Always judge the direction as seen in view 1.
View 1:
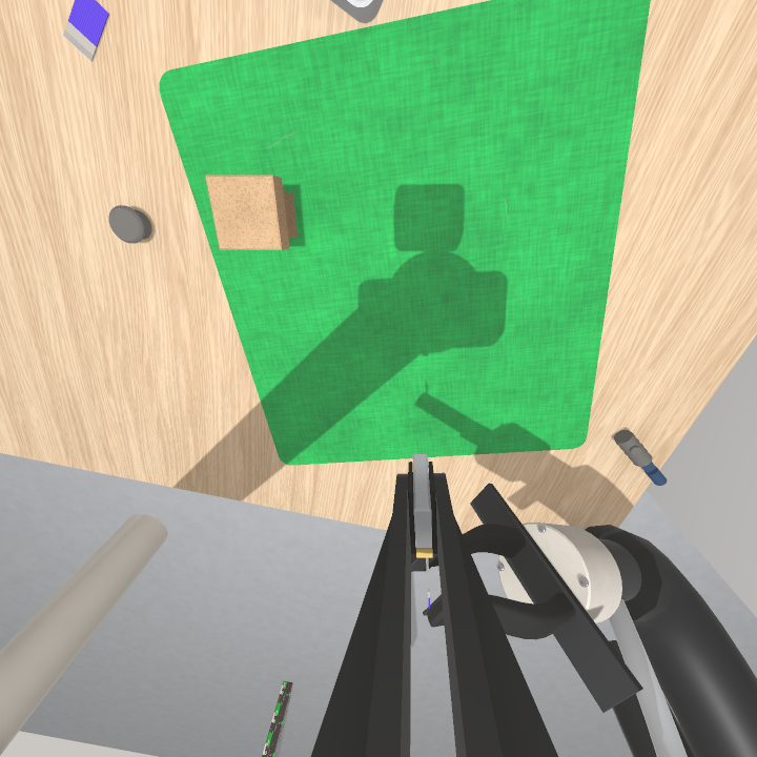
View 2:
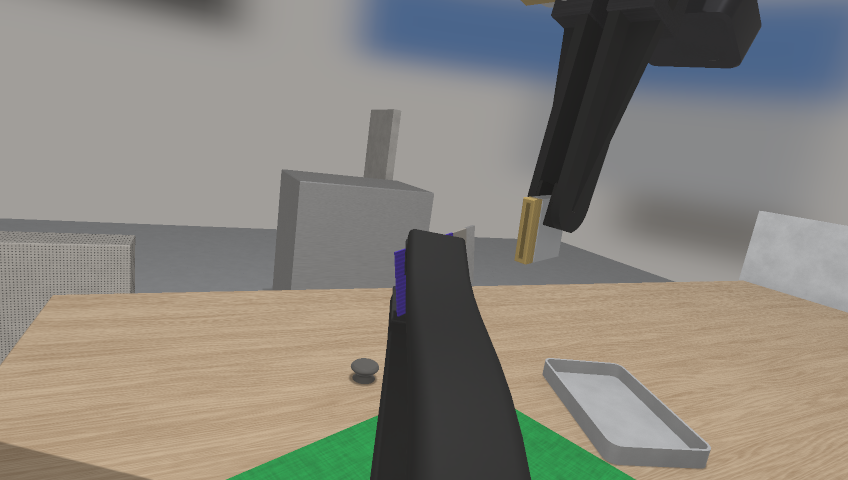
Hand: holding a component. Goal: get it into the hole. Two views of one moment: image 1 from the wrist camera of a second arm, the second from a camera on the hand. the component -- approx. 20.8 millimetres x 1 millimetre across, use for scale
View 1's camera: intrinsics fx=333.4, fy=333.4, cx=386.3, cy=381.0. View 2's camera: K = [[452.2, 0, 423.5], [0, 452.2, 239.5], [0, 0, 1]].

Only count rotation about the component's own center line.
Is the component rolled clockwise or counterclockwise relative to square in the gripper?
clockwise
